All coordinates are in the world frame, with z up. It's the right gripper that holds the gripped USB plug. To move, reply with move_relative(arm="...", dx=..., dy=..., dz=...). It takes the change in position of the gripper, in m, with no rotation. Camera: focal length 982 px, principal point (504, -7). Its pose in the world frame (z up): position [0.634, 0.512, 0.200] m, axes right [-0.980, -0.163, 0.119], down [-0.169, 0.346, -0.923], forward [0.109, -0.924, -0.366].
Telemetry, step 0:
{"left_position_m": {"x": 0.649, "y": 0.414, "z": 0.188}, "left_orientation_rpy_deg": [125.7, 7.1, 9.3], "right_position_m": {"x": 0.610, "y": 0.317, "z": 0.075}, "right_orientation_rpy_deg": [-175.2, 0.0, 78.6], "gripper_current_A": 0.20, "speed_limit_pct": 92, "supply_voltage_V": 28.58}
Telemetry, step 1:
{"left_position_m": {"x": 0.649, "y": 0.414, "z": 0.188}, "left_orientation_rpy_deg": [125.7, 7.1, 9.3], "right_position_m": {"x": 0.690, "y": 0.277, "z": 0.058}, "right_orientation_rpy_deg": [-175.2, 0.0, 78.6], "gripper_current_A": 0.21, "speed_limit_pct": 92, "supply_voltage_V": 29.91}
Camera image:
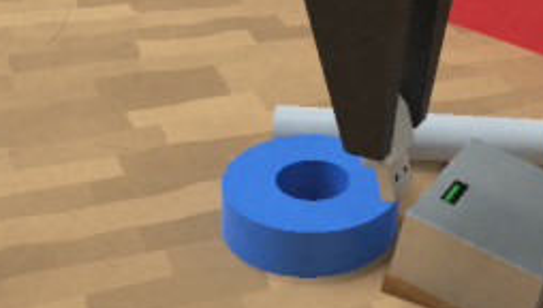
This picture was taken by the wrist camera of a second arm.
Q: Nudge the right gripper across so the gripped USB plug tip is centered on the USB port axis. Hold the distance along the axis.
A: move_relative(arm="right", dx=-0.014, dy=-0.024, dz=-0.001)

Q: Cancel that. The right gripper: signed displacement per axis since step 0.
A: {"x": 0.080, "y": -0.040, "z": -0.017}
